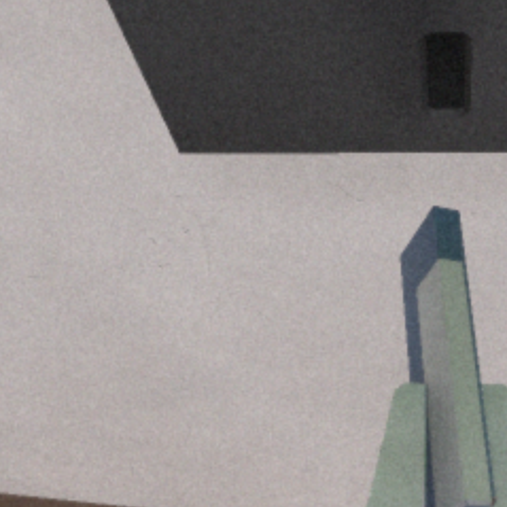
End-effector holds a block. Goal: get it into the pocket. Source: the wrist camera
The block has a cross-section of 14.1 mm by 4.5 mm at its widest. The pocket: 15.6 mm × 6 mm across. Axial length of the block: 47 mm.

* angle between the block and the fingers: 5.8 degrees
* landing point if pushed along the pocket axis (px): (430, 134)
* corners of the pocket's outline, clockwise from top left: (425, 37), (465, 37), (464, 113), (428, 113)
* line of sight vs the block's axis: 53.9 degrees
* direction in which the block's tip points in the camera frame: [-0.08, -0.88, 0.47]
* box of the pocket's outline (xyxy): [425, 37, 465, 113]
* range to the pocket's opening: 12.7 cm
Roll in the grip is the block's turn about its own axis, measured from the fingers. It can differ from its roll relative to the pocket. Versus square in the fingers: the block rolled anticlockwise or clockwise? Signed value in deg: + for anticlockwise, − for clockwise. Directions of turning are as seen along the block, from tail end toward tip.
-24.8
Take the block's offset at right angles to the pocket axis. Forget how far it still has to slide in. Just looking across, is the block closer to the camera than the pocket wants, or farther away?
farther away
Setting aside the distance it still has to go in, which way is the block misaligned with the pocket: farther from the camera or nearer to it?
Farther
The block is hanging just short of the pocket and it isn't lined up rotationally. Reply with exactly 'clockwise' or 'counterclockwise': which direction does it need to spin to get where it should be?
counterclockwise
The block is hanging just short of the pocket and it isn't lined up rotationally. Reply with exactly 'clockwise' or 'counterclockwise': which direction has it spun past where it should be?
clockwise
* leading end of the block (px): (428, 231)
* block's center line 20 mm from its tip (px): (439, 342)
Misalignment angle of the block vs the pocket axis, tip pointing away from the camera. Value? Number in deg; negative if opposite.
1.1
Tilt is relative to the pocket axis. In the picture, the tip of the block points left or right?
left
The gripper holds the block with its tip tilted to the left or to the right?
The tip is tilted to the left.
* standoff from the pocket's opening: 20.3 mm
